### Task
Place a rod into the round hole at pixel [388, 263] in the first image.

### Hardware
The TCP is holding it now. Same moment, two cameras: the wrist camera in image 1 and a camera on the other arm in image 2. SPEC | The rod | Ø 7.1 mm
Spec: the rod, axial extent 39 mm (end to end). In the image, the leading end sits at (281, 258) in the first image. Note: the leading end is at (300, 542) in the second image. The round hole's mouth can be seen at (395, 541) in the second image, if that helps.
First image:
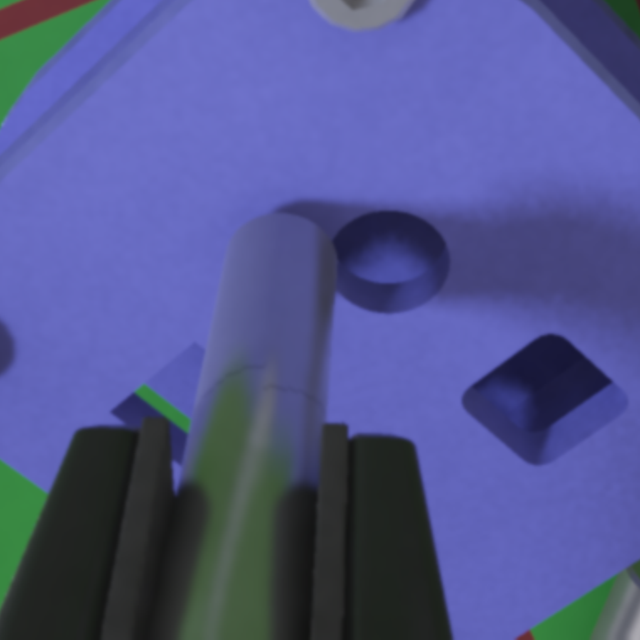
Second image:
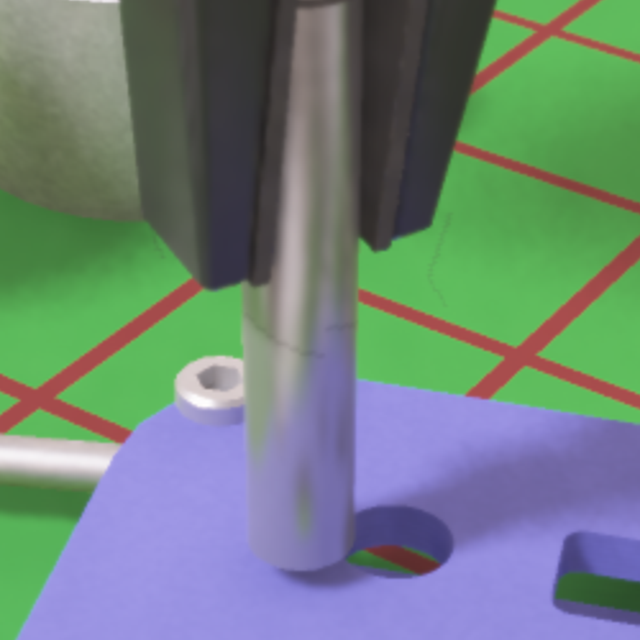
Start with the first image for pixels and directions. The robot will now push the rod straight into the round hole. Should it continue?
No. Tilt the rod's rear end 2° further from the camera, pivoting on its leading end. Move the rod 6.9 mm to the right and 1.1 mm further from the camera. Then slide it straight in.
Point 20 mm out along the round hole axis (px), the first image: (390, 472)
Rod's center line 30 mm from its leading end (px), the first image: (234, 608)
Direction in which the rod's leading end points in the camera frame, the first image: [0.02, -0.45, 0.89]
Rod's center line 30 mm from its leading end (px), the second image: (299, 129)
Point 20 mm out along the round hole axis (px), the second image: (412, 290)
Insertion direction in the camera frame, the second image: [-0.05, 0.77, 0.64]
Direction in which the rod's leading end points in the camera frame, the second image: [-0.02, 0.78, 0.62]
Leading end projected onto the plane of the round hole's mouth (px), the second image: (300, 562)
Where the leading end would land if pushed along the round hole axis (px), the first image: (283, 244)
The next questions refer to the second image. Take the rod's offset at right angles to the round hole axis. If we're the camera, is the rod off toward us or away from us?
toward us
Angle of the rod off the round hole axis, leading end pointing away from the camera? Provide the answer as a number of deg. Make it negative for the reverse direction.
-1
